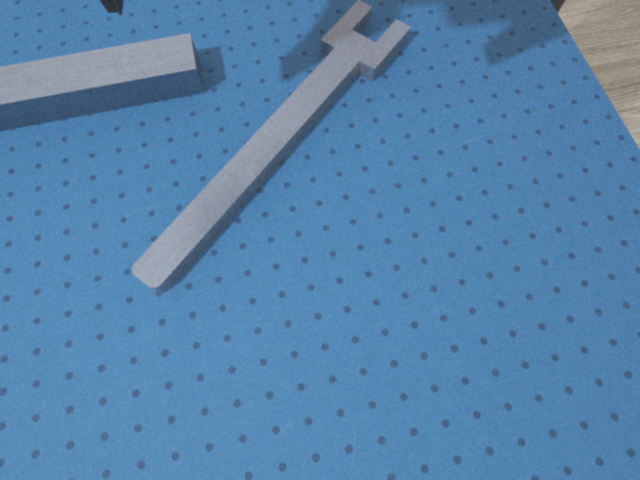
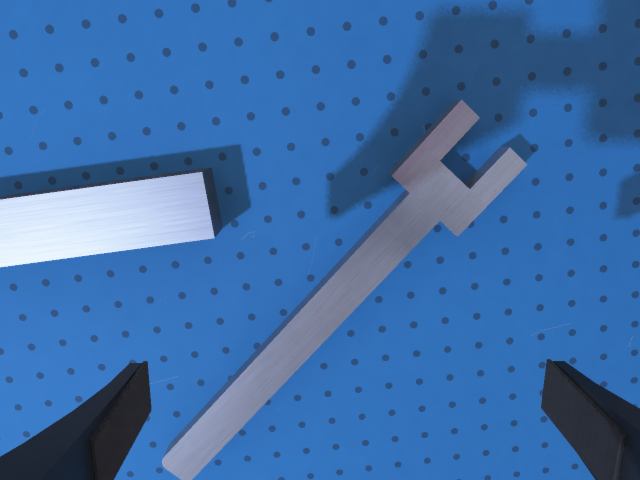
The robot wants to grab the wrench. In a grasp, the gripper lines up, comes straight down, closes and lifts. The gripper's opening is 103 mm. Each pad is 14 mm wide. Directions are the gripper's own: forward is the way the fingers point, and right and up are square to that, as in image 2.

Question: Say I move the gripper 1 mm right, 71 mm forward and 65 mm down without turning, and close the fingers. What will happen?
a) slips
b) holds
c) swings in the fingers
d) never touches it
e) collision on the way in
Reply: e
